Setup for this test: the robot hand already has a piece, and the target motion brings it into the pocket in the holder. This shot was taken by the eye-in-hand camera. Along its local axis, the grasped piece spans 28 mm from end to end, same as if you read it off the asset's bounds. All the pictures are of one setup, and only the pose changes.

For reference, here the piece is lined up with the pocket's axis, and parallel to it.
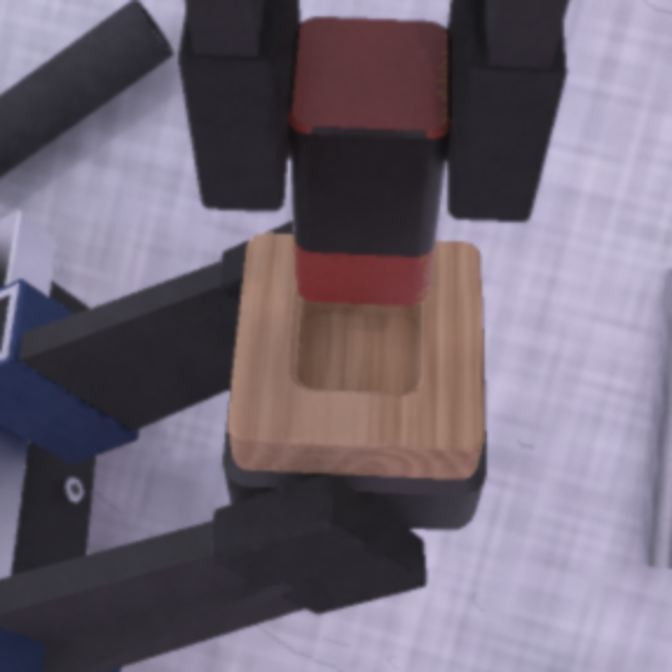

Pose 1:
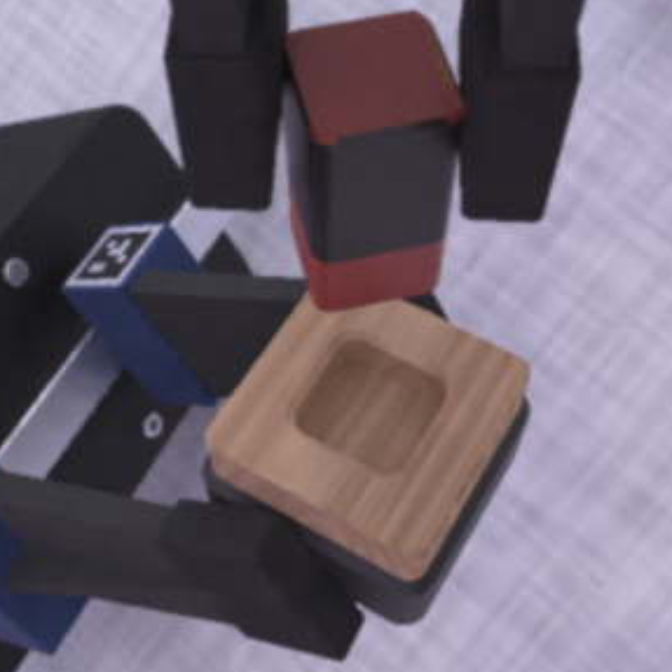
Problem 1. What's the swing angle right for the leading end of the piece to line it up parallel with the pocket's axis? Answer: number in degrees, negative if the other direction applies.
0
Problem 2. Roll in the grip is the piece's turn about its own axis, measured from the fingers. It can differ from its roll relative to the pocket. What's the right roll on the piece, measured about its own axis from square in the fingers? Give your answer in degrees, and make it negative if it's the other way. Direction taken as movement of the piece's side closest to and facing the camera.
+17
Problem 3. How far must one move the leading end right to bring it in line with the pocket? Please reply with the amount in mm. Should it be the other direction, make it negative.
+2
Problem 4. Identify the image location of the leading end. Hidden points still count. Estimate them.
(363, 252)
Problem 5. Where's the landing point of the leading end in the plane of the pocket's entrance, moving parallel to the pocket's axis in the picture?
(359, 346)

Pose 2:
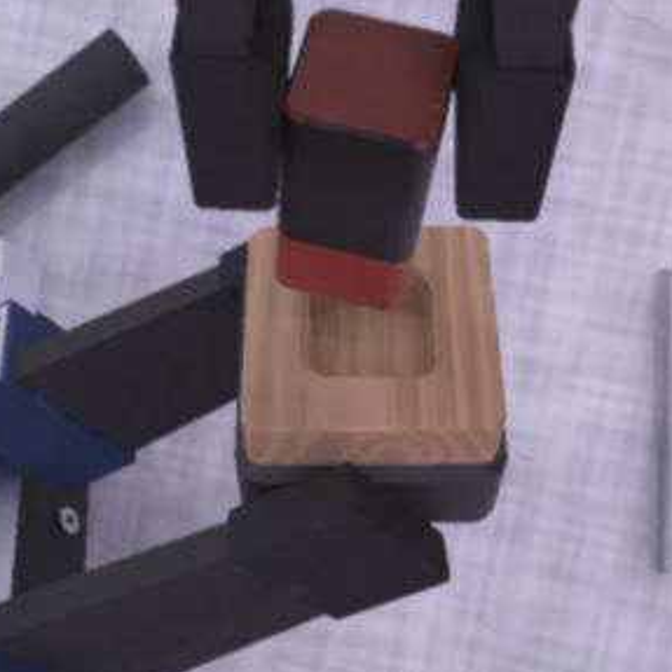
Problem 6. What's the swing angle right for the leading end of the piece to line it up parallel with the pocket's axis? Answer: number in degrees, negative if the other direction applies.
+4
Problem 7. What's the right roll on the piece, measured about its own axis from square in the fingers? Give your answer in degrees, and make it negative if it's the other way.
-10
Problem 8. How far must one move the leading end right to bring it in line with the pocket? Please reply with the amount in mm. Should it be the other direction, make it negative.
+3
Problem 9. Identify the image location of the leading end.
(349, 248)
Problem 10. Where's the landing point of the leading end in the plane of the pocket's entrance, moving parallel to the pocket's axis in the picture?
(347, 320)
